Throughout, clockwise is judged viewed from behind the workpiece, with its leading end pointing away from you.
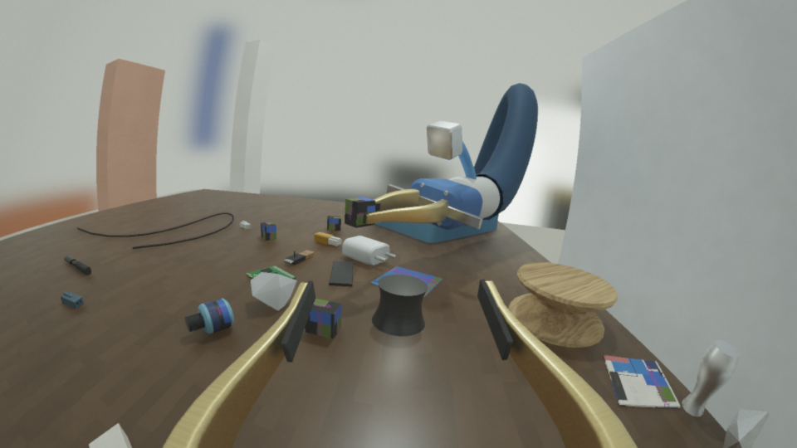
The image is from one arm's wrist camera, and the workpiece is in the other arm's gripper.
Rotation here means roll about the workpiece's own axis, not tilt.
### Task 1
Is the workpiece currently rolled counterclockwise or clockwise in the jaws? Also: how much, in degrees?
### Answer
Clockwise, 6°
